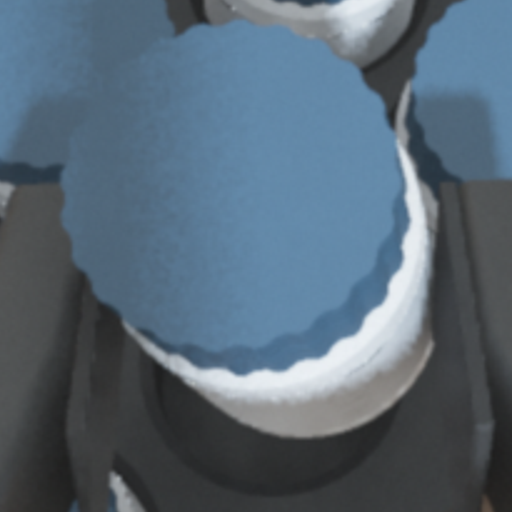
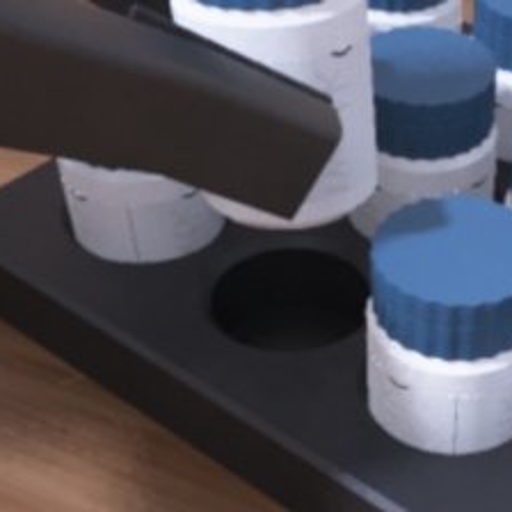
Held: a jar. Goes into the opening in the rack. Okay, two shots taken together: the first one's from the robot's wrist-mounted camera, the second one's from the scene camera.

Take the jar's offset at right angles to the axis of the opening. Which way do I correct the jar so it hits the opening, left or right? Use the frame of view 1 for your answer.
left

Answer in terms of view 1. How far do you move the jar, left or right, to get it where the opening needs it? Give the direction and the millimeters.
4.3 mm left

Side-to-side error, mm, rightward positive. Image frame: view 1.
4.3 mm

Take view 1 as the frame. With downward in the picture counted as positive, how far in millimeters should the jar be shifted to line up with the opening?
+1.4 mm

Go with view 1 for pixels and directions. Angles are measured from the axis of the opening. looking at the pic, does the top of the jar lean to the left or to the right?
left

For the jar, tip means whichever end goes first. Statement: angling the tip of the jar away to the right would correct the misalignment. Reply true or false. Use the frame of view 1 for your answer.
false

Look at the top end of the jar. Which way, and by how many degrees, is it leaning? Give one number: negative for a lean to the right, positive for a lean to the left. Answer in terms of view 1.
+9°
